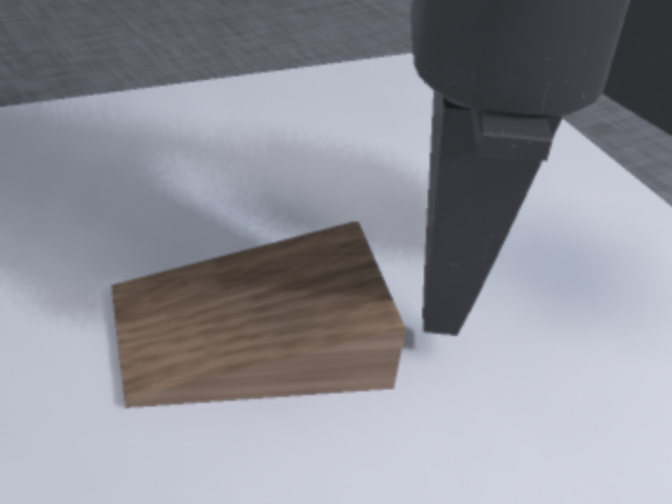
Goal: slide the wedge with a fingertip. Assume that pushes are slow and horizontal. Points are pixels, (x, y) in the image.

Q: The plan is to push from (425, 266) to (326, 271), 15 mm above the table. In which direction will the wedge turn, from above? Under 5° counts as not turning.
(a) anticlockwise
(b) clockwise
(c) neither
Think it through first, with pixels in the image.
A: In the image, it goes mostly left.
The center of mass is at (281, 316). Projected to the push's height, it's at (283, 299).
The push's line passes above the center of mass.
Pushing left, above the center of mass, turns it counterclockwise.
Answer: a
